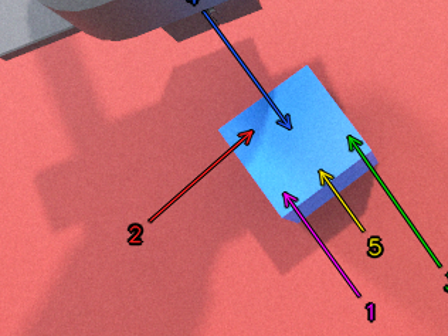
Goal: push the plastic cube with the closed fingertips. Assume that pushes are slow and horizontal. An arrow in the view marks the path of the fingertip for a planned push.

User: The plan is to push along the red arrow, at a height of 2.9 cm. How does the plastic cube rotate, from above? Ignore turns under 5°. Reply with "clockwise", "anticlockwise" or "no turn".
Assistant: clockwise
